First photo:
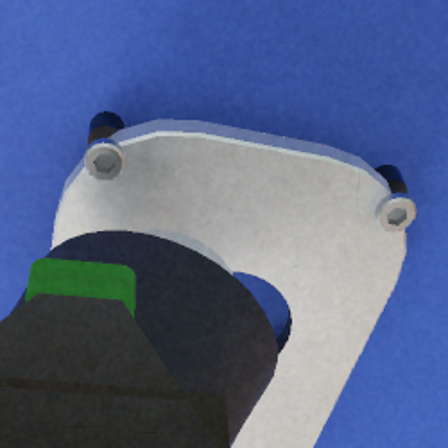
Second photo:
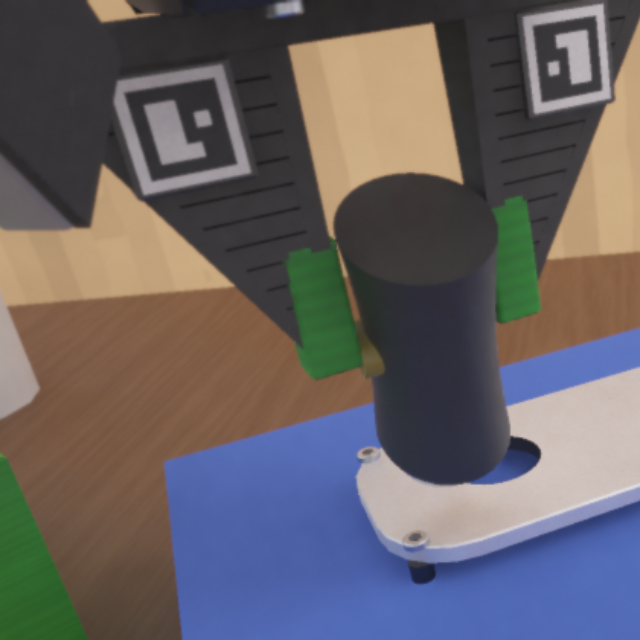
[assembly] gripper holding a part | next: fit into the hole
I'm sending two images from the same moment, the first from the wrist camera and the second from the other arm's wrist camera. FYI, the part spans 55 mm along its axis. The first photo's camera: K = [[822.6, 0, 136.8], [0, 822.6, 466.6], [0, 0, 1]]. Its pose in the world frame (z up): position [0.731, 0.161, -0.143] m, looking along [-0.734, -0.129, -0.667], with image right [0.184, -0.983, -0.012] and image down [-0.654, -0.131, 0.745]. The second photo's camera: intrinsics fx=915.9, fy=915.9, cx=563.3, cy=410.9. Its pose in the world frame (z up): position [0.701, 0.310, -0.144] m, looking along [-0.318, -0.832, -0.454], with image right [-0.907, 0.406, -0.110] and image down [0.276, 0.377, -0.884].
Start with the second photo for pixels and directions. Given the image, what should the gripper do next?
Swing the part's rear end 3 degrees left and 19 degrees away from the camera, pivoting on its tip. Move the part 10 mm right and 14 mm away from the camera. Then slide it straight in.

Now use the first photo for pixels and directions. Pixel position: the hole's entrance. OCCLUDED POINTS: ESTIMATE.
(222, 329)

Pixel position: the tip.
(170, 298)

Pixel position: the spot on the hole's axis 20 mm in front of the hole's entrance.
(230, 418)

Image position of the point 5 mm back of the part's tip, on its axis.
(158, 317)

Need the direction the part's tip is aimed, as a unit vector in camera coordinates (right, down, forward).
[0.33, -0.64, 0.70]

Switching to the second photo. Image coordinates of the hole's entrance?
(493, 459)

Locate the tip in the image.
(446, 450)

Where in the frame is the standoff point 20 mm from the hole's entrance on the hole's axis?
(480, 380)

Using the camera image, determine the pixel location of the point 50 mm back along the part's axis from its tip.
(418, 250)

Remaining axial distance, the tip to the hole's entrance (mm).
12 mm

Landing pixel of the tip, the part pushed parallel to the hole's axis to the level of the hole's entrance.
(455, 499)

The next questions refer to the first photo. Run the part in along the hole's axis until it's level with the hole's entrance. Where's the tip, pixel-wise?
(168, 248)

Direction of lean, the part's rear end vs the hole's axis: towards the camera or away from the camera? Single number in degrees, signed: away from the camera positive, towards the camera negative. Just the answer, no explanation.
-8
